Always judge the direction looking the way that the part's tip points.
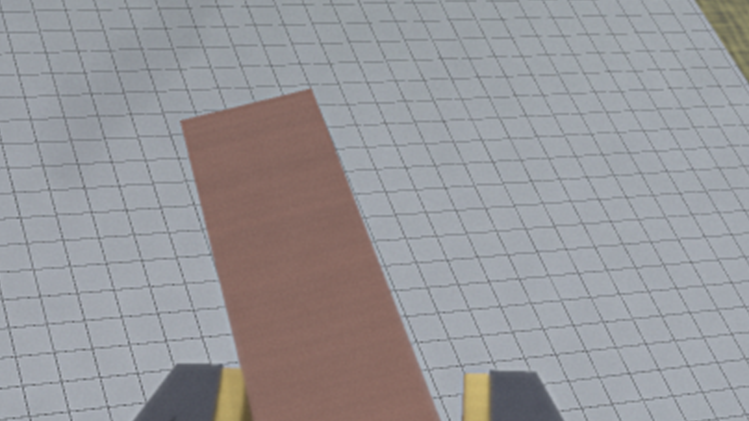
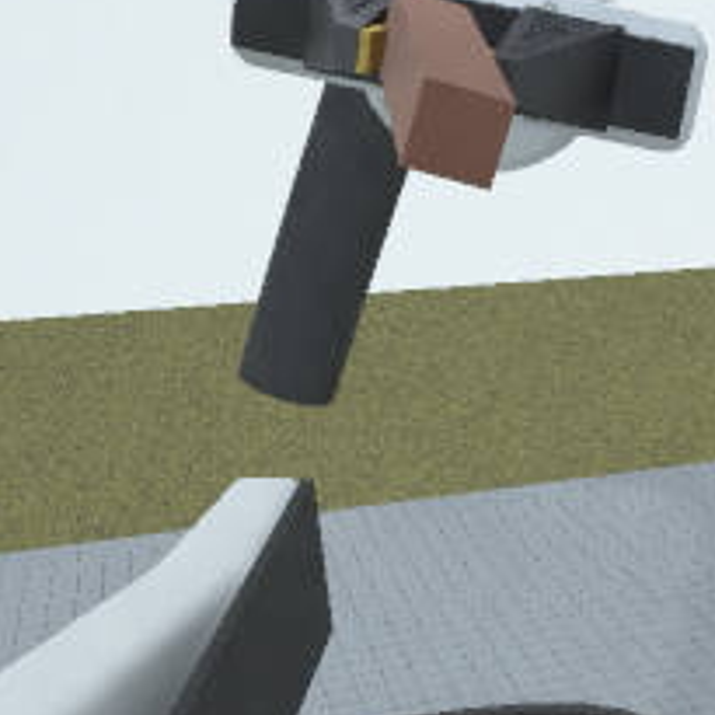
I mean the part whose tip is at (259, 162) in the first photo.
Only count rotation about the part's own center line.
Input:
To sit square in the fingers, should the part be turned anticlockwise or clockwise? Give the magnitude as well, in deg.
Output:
clockwise, 8 deg
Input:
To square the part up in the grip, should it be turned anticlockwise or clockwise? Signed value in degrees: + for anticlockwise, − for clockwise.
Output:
-8
